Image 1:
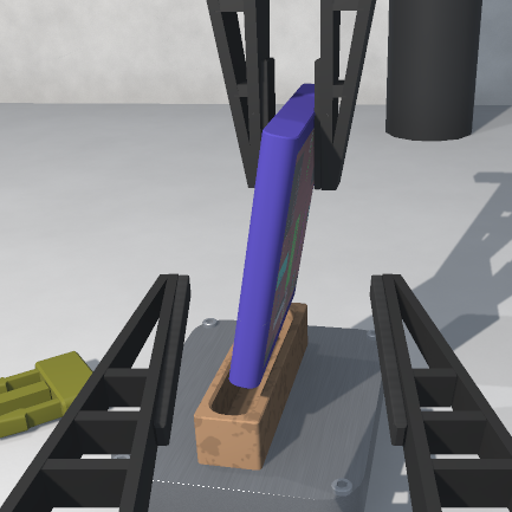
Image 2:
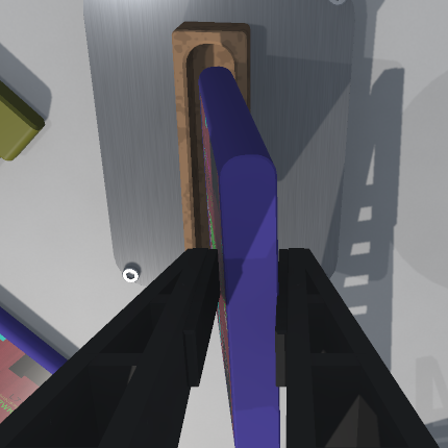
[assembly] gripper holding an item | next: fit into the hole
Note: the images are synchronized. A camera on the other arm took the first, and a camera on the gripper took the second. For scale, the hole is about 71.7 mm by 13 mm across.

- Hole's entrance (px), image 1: (257, 352)
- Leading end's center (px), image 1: (265, 332)
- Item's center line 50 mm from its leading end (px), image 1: (288, 184)
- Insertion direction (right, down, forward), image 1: [0.03, 0.89, 0.45]
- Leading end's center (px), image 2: (222, 191)
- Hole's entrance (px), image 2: (213, 173)
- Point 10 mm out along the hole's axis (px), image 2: (209, 186)
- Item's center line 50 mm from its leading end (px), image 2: (241, 276)
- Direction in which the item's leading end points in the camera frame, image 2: [-0.17, -0.49, 0.86]
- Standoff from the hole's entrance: 9 mm
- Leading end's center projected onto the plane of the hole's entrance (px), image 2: (225, 180)
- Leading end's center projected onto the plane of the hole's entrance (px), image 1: (266, 356)
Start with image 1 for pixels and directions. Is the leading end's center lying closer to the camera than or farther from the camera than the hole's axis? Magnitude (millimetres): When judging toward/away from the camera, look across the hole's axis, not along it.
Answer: Closer, 3 mm
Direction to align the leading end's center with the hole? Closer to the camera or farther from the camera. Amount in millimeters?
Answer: Farther, 3 mm
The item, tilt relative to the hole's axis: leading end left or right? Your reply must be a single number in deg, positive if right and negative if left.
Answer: -9.9
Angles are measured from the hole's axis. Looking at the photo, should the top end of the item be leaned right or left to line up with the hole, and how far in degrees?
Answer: Left, 9.9°
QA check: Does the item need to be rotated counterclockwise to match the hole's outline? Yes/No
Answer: No
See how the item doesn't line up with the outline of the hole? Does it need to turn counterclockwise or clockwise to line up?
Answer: clockwise
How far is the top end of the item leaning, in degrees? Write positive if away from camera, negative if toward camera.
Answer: -2.2°
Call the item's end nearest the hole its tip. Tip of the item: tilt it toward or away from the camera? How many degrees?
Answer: Toward, 2.2°
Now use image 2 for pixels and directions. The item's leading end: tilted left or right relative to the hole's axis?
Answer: Left
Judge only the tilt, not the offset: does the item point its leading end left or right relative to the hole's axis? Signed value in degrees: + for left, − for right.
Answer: +9.6
